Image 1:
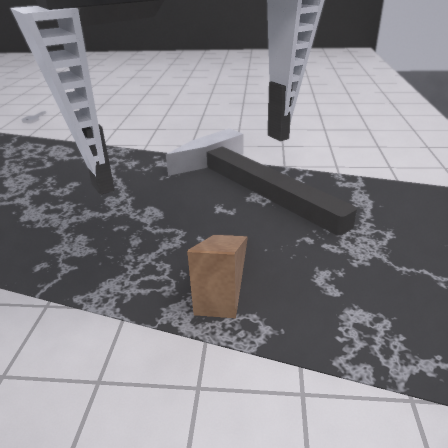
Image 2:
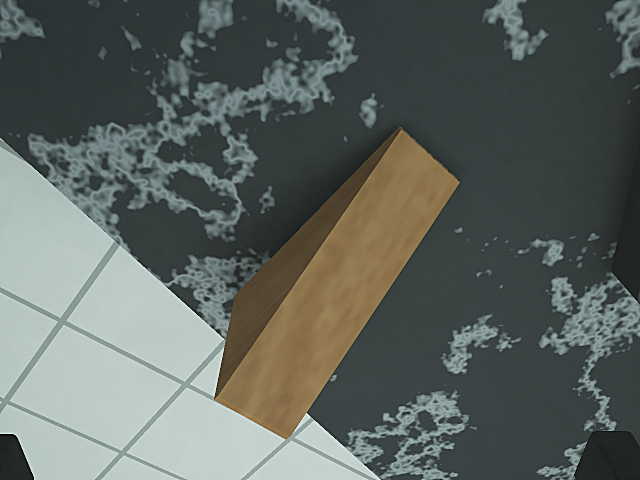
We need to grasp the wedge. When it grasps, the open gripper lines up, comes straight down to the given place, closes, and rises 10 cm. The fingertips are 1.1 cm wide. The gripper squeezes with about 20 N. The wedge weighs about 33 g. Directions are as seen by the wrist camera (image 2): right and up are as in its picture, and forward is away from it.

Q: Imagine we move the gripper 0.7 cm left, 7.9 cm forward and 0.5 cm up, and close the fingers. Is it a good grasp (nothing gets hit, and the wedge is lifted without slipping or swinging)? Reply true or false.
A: false

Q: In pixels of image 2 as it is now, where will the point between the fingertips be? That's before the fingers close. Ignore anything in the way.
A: [291, 345]

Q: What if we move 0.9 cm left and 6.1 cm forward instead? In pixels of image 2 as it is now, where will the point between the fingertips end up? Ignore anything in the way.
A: [281, 373]

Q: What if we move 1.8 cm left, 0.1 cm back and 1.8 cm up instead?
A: [212, 361]
